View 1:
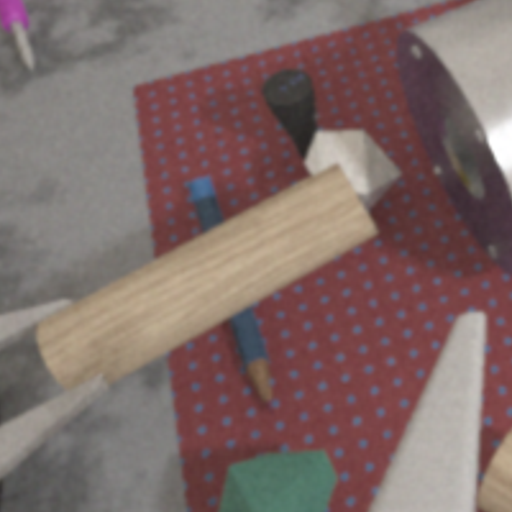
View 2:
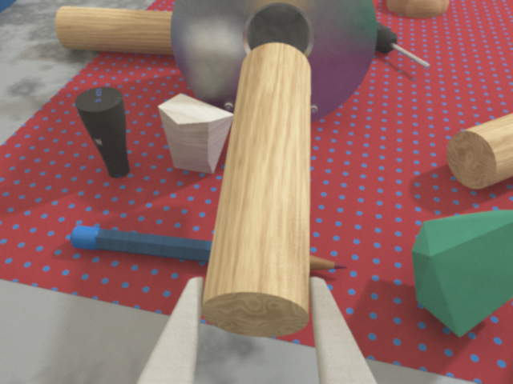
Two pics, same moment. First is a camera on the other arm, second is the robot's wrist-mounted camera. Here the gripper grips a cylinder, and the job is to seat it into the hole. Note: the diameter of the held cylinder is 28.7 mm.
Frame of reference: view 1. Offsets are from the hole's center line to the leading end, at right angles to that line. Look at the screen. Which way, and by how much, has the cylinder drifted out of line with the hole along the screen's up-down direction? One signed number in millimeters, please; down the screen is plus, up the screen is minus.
-2 mm
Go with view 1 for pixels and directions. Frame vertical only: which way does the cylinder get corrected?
Toward the bottom
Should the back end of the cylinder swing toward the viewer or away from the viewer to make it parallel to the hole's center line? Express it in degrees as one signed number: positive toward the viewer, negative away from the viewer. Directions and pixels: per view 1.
7
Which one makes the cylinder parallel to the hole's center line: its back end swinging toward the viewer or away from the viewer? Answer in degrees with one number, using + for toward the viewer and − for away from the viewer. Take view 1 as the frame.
7
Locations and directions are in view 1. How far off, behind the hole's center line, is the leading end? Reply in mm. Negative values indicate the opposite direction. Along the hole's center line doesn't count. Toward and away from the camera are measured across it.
-3
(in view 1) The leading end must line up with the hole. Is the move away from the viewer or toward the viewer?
away
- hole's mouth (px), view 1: [460, 155]
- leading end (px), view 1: [358, 197]
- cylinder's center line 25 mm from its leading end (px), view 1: [293, 233]
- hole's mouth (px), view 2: [278, 38]
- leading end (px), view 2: [275, 73]
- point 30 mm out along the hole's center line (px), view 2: [276, 69]
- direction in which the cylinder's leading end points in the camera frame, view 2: [0.08, -0.78, 0.63]
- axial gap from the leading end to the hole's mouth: 40 mm
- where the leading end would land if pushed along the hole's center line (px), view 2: [278, 32]
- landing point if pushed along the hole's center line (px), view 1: [459, 149]
